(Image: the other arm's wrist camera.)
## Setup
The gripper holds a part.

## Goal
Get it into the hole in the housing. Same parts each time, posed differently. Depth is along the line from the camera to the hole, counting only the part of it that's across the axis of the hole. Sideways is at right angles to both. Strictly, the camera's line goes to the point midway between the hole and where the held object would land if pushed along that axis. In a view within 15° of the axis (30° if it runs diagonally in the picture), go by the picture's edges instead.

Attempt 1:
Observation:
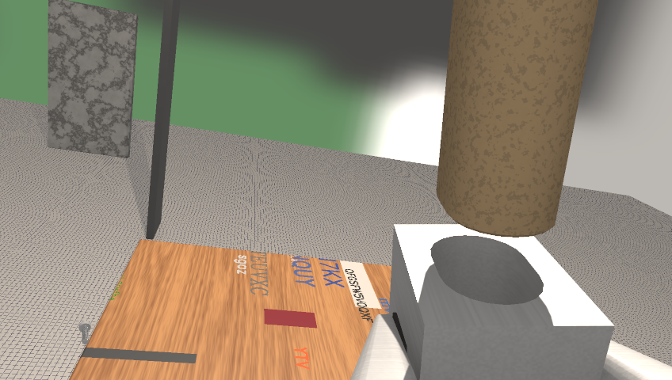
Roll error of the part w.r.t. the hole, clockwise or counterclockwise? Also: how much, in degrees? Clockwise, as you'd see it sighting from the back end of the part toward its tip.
0°

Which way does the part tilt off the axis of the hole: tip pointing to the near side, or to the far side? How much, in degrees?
0°

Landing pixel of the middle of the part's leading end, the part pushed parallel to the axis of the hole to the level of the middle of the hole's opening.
(483, 265)

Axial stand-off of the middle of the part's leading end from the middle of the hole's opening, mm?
12.1 mm

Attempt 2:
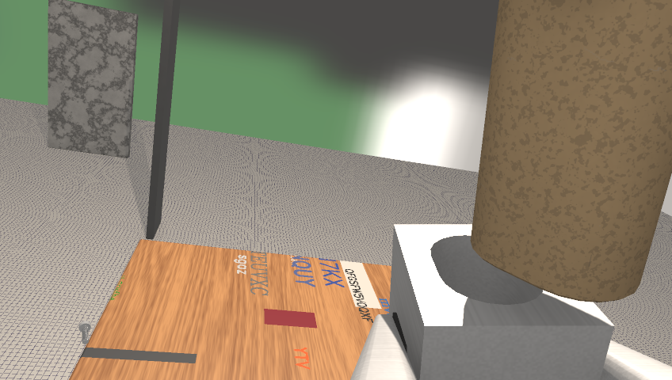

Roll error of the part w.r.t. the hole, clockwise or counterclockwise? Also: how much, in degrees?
37° counterclockwise

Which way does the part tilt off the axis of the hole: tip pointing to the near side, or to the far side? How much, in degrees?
1° to the far side

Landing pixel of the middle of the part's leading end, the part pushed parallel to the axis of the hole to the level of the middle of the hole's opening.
(539, 303)

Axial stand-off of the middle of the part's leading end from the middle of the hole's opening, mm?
8.2 mm

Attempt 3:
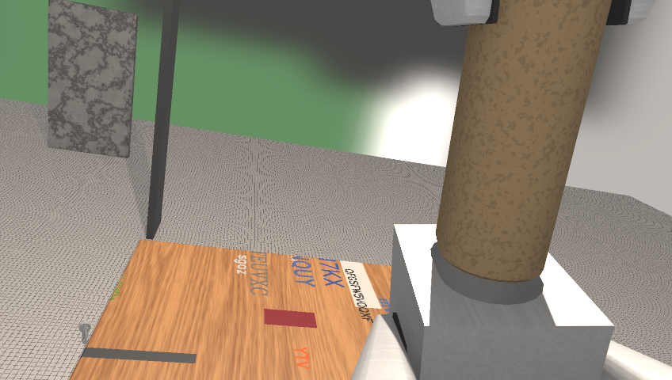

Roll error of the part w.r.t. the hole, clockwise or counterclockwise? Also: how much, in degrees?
8° clockwise

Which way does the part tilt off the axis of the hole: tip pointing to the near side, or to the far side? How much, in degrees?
3° to the near side

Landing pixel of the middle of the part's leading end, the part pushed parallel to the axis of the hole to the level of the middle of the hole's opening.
(483, 265)

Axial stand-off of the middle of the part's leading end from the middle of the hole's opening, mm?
3.4 mm

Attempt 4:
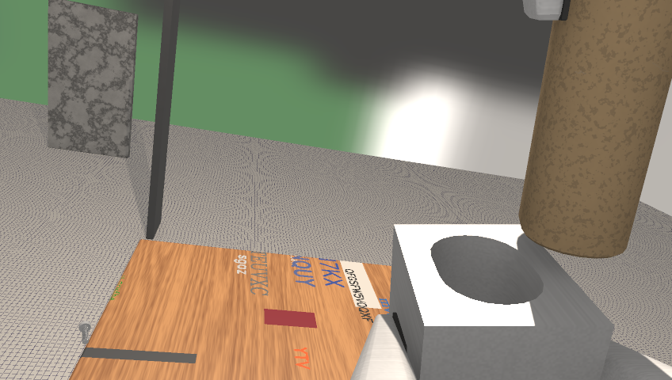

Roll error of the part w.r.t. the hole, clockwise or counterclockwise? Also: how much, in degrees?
16° clockwise

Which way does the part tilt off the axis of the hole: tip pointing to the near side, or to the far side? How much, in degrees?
3° to the near side

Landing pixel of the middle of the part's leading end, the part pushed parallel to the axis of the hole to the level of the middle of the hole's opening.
(563, 249)

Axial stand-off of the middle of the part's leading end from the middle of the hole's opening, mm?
4.2 mm

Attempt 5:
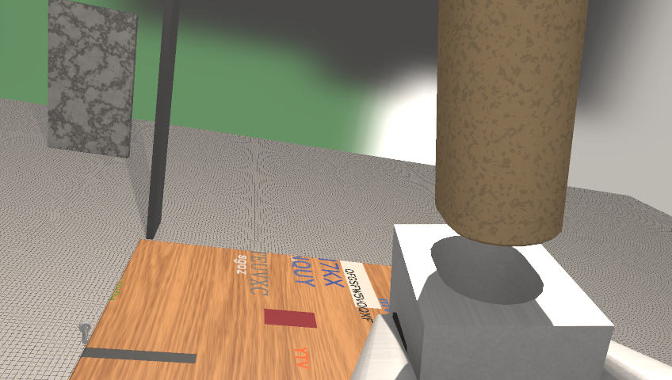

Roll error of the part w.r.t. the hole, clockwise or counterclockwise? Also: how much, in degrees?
2° counterclockwise

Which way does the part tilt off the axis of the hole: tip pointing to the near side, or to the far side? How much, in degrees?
1° to the near side

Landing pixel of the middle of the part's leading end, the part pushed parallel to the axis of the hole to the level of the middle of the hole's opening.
(485, 276)

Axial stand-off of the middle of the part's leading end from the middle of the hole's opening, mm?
12.1 mm

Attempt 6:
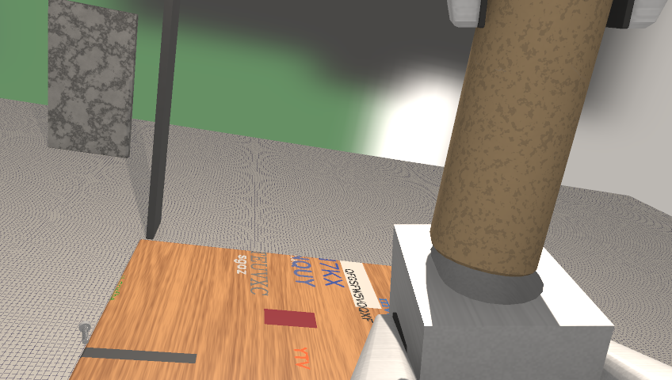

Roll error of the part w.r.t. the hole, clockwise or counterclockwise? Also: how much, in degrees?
10° clockwise

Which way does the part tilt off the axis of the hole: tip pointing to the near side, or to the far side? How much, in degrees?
12° to the near side

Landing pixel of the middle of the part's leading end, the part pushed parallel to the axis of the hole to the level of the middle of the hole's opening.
(476, 268)

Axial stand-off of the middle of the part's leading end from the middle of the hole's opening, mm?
3.8 mm

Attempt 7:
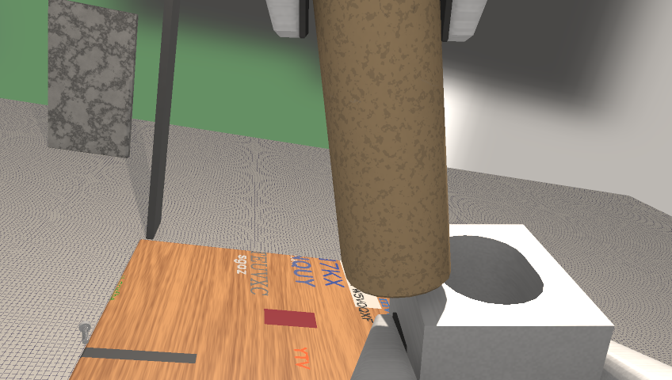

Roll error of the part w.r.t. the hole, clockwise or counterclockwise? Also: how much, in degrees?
5° counterclockwise

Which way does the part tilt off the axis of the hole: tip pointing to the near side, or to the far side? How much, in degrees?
4° to the near side

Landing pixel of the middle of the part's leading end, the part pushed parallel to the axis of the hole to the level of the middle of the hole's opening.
(392, 273)

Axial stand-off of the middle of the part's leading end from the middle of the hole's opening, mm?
1.7 mm

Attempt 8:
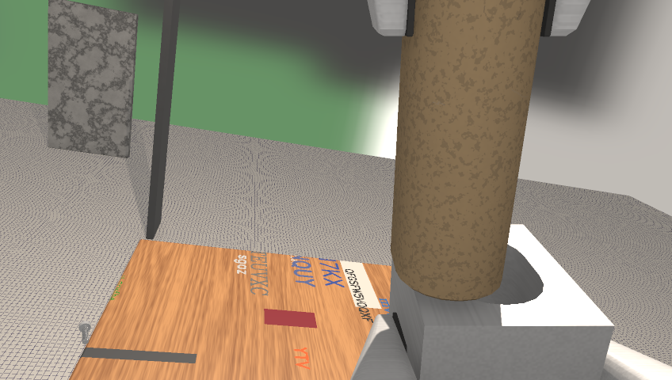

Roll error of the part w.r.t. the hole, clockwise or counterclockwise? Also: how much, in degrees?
0°

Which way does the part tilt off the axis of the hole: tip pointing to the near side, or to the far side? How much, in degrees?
0°

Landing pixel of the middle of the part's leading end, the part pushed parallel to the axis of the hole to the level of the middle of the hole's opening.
(441, 273)

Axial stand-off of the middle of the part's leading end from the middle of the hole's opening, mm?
2.1 mm
